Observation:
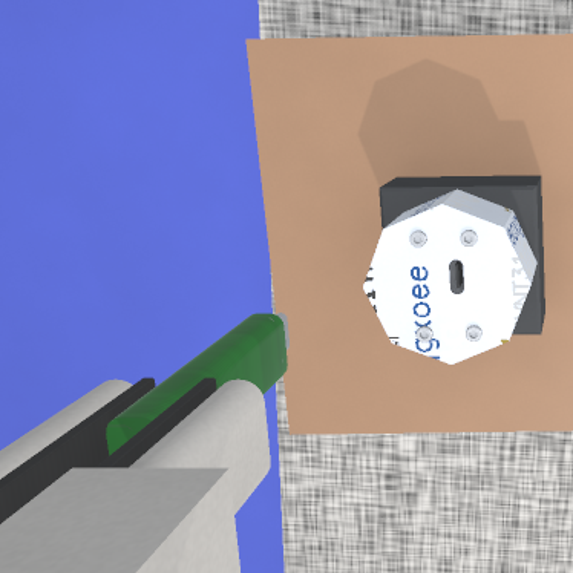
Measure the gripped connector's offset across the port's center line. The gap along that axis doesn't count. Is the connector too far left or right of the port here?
left
